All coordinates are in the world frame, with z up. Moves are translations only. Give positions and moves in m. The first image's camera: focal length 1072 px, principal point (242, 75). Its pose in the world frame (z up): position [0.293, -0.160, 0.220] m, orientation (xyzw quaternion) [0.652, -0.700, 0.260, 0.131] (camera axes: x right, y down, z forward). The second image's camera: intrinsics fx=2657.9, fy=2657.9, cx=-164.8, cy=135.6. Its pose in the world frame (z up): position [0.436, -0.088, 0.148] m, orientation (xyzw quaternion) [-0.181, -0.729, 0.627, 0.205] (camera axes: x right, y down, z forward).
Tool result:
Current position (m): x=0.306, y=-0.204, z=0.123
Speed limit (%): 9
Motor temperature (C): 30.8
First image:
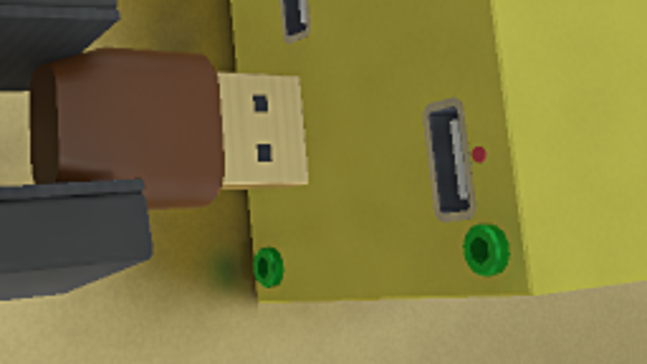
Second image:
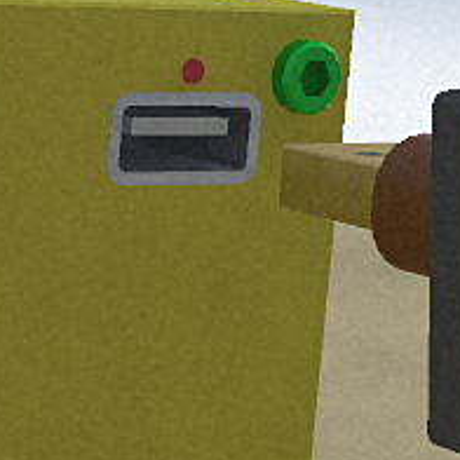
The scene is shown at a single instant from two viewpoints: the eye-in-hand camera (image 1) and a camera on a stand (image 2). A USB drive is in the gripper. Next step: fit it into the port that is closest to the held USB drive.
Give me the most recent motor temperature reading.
30.8 C

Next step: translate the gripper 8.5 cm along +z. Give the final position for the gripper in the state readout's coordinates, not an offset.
x=0.306, y=-0.204, z=0.208
